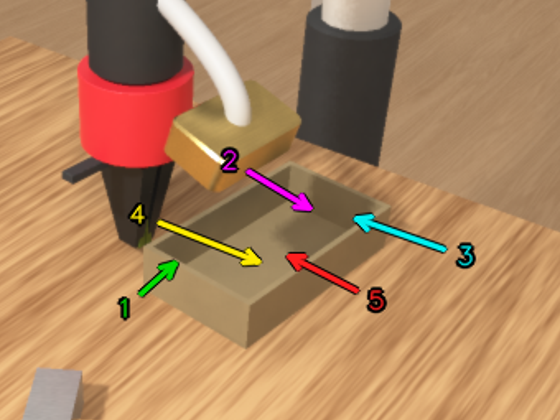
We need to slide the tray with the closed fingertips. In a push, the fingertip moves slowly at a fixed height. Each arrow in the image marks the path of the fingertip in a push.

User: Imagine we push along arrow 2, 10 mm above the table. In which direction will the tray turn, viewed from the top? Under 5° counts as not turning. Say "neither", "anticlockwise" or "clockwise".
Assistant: clockwise
